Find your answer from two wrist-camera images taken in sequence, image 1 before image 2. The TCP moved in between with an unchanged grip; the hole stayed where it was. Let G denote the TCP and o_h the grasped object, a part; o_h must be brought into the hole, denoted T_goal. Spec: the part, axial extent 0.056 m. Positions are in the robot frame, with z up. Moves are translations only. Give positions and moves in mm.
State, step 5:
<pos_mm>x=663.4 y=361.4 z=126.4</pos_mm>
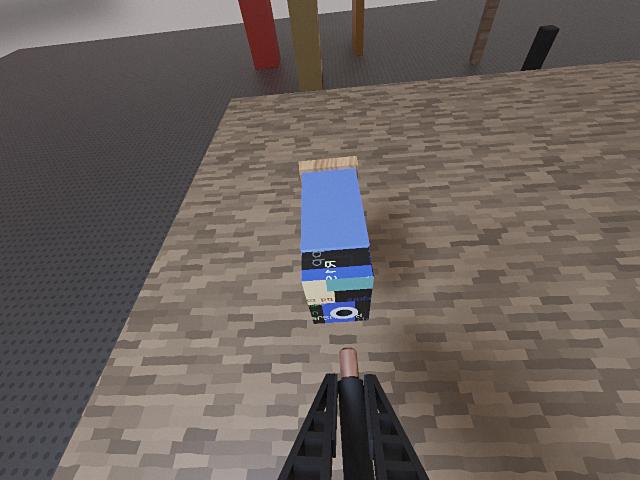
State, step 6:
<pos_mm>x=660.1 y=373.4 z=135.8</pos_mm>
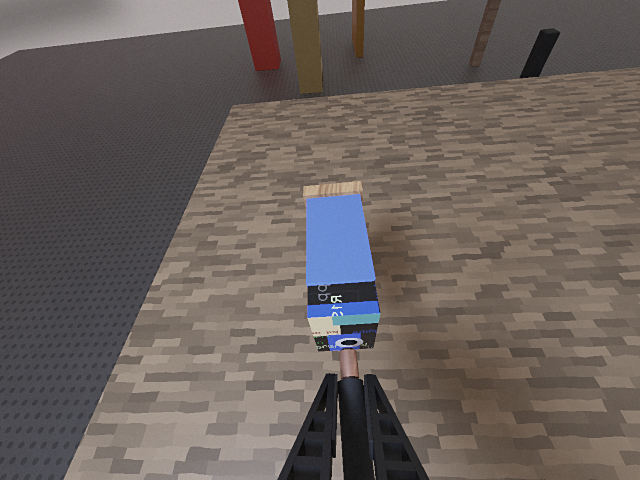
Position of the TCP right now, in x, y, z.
x=660.1 y=373.4 z=135.8
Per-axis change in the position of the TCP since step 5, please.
x=-3.3 y=12.0 z=9.4
